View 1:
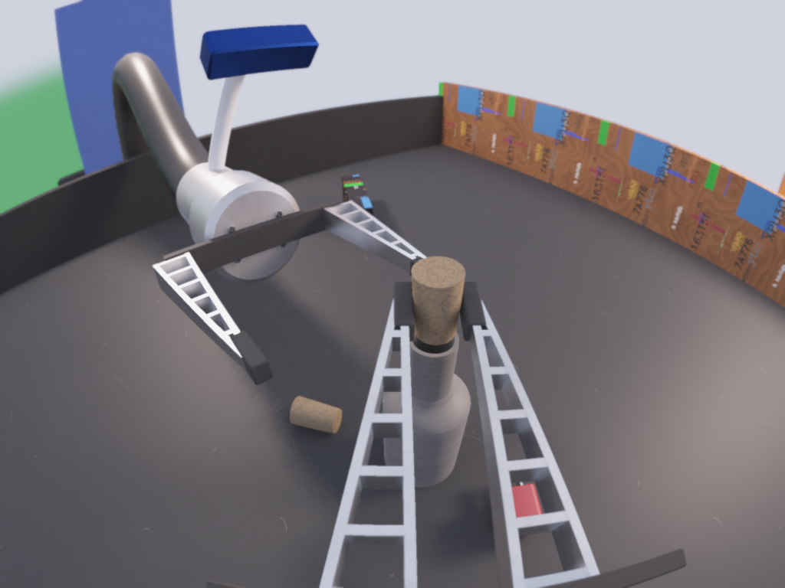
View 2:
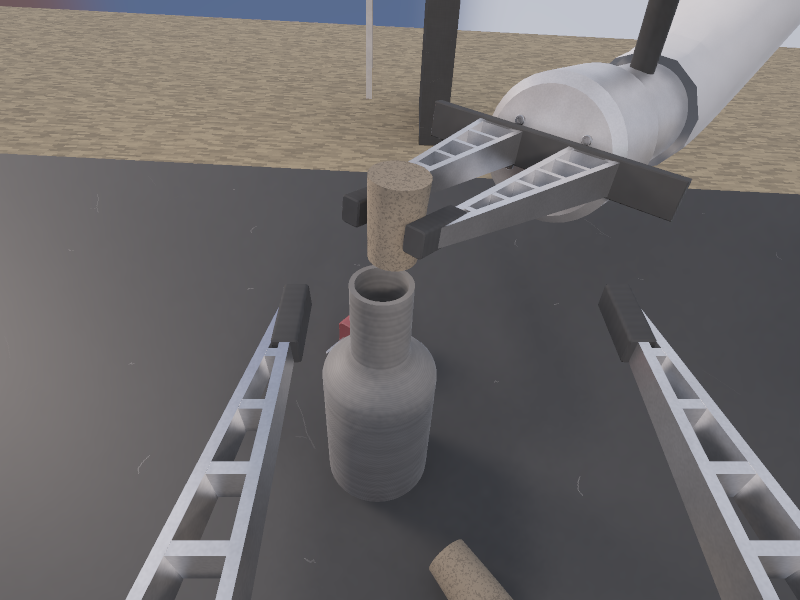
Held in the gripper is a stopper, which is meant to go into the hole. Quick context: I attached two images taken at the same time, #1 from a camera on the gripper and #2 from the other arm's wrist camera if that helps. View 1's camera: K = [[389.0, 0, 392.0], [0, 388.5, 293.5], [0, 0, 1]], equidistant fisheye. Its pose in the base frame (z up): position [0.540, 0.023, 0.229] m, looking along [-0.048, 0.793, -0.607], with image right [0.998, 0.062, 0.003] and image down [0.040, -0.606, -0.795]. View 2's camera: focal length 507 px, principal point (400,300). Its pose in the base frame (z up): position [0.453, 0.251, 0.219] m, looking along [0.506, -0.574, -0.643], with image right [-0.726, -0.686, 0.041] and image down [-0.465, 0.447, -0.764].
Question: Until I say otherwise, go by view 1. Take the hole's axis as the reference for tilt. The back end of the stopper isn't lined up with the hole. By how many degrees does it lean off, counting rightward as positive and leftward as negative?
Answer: -2°

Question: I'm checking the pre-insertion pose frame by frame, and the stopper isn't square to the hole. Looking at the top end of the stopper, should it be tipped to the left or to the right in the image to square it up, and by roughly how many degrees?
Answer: To the right, about 2°

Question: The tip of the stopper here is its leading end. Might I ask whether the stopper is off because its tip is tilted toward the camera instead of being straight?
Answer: No

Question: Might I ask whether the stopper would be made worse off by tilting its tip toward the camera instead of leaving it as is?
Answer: No

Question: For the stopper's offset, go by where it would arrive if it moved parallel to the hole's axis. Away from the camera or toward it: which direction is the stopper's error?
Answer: Toward the camera.

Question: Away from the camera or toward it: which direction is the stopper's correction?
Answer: Away from the camera.
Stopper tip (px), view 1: (435,330)
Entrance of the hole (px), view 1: (433,338)
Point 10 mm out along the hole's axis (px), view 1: (435,321)
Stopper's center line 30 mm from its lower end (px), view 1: (438,272)
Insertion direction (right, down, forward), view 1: [0.00, 0.79, 0.61]
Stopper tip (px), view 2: (392,256)
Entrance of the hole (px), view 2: (381,284)
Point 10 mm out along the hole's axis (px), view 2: (382,261)
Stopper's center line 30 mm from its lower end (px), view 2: (399,177)
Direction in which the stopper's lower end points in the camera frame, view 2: [-0.09, 0.76, 0.64]
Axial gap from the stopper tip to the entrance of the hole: 9.4 mm
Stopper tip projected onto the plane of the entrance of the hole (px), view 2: (391,277)
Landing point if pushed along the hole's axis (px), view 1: (433,346)

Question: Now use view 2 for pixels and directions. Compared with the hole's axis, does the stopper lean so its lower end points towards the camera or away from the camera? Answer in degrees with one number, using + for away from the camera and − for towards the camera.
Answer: 0
